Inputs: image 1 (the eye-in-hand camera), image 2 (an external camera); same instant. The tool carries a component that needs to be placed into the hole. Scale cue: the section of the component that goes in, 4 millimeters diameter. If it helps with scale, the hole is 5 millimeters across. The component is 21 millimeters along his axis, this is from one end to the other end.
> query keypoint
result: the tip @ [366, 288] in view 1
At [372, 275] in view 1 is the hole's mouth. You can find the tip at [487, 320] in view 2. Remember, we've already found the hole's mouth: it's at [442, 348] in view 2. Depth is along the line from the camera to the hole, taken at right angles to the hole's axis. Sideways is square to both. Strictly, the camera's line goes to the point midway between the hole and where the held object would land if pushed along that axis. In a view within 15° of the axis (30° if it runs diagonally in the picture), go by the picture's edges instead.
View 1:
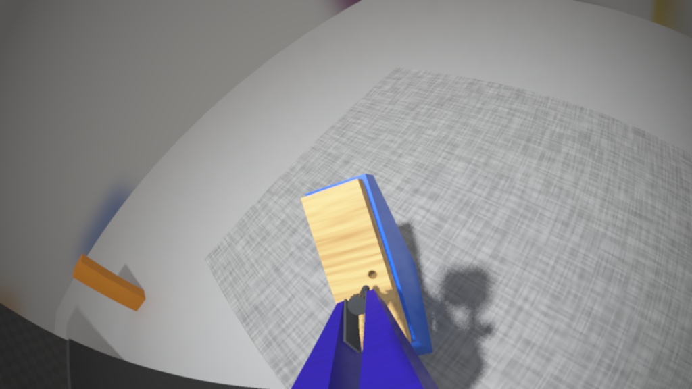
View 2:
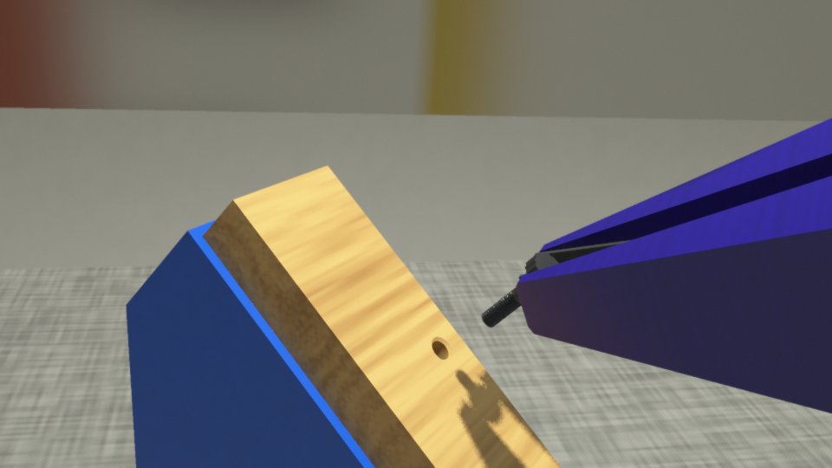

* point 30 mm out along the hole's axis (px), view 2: [527, 281]
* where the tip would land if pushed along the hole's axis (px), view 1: [371, 277]
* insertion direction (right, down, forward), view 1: [0.24, -0.05, 0.97]
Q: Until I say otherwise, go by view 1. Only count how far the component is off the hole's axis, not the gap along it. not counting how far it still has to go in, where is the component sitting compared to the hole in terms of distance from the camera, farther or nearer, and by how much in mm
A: farther, 1.7 mm
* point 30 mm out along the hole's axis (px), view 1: [362, 296]
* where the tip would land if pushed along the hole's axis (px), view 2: [443, 354]
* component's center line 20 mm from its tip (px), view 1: [358, 305]
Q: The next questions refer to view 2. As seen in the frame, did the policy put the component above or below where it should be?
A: Below
